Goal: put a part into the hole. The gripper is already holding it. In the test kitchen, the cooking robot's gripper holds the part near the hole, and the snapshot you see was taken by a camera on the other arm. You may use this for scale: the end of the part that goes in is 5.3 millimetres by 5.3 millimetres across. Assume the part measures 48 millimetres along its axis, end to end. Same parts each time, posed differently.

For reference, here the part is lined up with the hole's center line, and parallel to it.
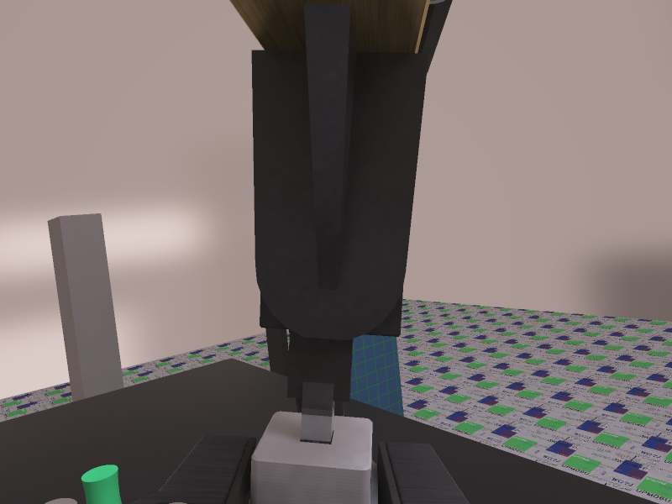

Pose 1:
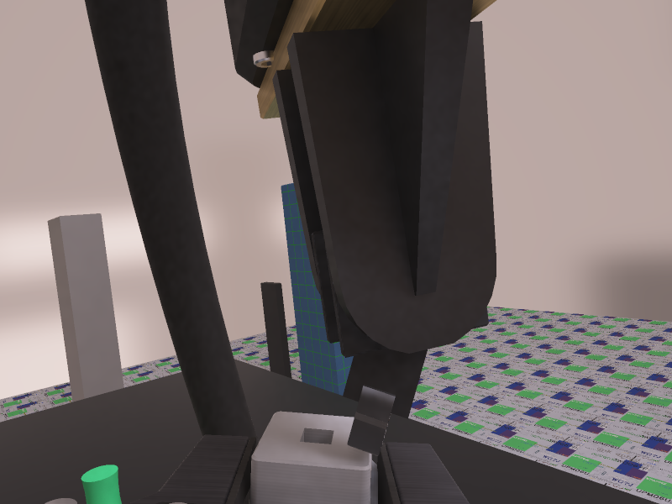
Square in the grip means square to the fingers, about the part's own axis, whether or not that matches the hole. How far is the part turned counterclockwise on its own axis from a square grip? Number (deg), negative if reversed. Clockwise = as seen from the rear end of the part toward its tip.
-27

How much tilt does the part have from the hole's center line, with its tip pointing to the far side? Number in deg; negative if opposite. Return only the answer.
-1

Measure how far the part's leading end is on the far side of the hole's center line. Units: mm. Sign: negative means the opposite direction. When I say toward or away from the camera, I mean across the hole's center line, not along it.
-7

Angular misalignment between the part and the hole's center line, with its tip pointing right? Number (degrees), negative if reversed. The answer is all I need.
-12
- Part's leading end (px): x=365, y=444
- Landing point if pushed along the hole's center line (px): x=364, y=457
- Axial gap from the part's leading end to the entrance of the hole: 2 mm

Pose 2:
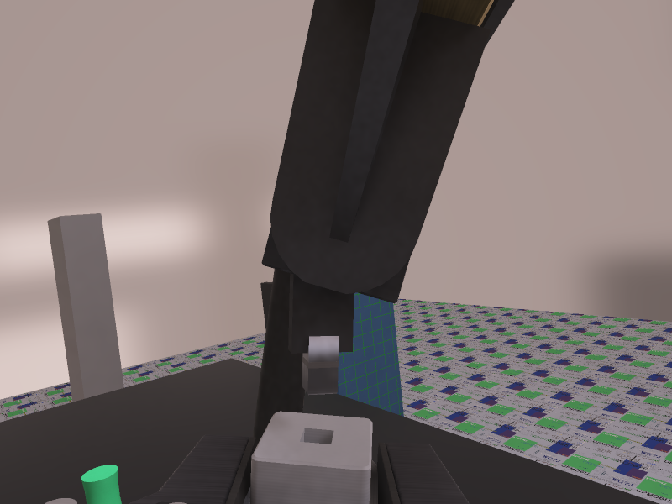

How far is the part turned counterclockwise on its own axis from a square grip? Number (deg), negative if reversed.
20

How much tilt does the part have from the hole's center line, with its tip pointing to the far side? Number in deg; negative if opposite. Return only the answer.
-5

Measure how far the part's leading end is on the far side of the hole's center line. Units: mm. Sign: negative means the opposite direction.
0

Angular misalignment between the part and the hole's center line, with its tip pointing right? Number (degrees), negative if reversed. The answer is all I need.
1
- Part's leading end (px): x=319, y=390
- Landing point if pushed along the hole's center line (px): x=317, y=435
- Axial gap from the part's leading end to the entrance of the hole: 8 mm

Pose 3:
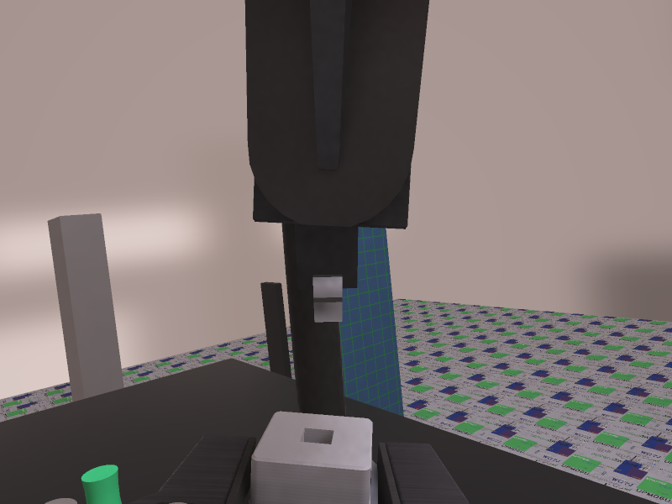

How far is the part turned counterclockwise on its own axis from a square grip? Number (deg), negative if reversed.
6

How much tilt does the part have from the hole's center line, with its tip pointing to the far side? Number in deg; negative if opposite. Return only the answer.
24

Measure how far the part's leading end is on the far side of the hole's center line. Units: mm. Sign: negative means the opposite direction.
9

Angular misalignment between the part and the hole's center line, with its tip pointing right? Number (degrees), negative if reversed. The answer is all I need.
3
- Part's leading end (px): x=328, y=314
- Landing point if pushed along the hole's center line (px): x=323, y=414
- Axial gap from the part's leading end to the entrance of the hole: 20 mm

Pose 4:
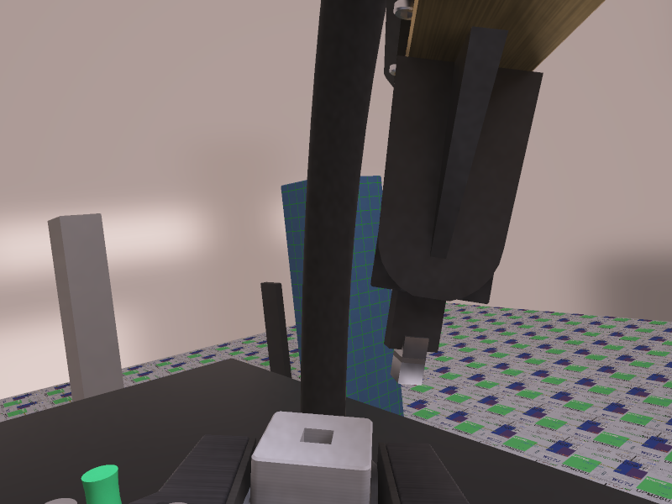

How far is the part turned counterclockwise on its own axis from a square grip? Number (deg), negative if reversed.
17

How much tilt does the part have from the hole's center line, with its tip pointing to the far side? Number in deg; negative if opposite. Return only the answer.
-1

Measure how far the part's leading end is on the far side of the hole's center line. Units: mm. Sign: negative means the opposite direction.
19

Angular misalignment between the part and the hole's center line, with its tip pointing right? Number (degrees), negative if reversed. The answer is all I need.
-5
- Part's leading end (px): x=405, y=380
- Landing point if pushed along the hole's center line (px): x=404, y=402
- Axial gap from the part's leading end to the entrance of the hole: 5 mm

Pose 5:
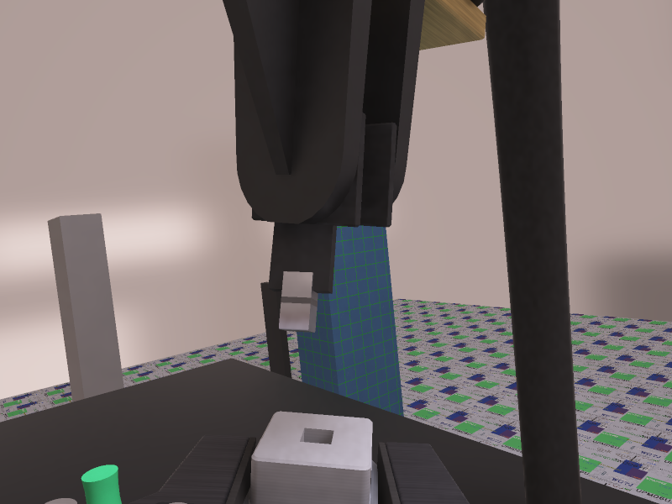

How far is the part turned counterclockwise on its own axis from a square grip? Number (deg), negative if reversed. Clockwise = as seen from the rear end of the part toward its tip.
26

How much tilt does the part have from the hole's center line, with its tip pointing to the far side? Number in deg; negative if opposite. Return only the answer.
-17

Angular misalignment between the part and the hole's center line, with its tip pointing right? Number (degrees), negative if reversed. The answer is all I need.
-2
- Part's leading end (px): x=297, y=330
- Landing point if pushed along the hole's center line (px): x=293, y=435
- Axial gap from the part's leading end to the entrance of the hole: 19 mm
